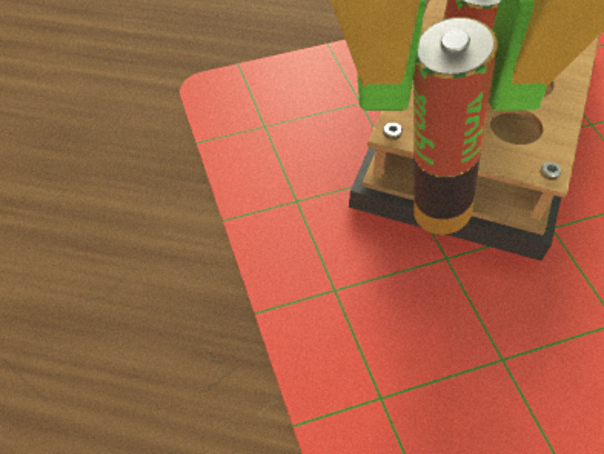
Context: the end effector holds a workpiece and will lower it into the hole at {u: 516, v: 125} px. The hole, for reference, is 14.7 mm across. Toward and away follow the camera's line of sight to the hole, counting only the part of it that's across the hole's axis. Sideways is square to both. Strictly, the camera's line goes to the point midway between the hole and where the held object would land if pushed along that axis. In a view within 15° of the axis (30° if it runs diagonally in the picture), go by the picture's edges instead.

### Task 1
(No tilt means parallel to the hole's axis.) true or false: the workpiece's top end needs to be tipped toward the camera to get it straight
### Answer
false

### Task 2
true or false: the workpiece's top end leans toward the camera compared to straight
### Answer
true

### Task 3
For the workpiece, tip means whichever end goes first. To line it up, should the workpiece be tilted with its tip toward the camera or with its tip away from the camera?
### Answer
Tilt it 9° with its tip toward the camera.

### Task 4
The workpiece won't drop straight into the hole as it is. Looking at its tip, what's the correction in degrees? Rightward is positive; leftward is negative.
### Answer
-7°

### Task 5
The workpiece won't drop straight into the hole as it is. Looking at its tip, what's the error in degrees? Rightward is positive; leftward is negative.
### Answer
+7°

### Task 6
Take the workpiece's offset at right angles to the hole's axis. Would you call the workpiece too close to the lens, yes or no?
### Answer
Yes

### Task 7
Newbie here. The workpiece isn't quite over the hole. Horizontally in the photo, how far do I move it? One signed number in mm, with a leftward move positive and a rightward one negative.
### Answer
-10.3 mm

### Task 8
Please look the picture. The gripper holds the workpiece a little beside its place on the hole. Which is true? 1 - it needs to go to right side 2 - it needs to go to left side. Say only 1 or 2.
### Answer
1

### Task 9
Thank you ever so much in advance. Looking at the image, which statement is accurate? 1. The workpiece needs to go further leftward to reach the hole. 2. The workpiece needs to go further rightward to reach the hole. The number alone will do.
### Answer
2
